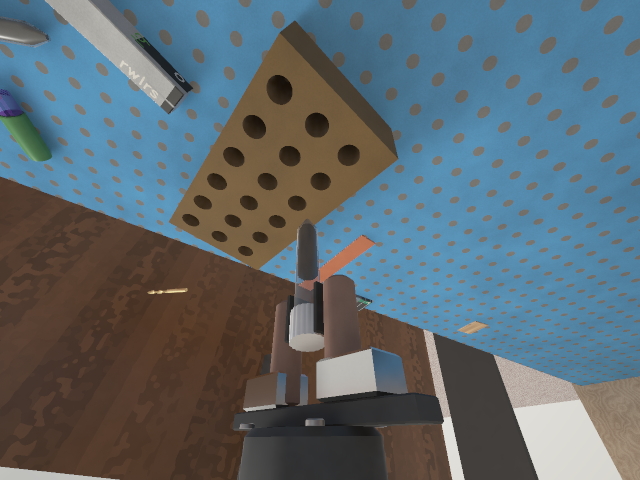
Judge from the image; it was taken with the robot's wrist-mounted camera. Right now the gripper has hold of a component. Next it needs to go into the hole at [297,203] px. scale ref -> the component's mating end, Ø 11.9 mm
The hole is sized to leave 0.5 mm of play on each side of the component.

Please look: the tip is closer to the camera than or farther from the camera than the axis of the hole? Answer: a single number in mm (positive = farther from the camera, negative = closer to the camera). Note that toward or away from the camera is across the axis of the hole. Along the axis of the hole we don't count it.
-4

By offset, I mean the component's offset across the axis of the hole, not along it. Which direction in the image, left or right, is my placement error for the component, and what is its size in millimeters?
Right, 9 mm

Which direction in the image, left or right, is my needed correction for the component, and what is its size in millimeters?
Left, 9 mm

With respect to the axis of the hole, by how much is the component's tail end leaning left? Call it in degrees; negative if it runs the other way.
-6

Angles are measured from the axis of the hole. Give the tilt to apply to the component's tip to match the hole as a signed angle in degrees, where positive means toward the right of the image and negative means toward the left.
+6°

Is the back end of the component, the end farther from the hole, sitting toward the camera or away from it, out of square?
Toward the camera

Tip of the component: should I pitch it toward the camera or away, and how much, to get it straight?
Toward, 7°

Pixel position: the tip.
(307, 220)

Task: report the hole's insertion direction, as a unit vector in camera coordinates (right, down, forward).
[0.10, -0.73, 0.68]

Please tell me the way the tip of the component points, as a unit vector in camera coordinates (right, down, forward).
[-0.03, -0.67, 0.74]

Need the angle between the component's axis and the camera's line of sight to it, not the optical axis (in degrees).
36 degrees

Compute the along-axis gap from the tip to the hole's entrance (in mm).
19 mm

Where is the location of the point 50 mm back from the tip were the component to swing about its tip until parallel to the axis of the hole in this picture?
(294, 289)

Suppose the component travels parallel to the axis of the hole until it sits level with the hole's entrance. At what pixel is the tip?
(311, 201)
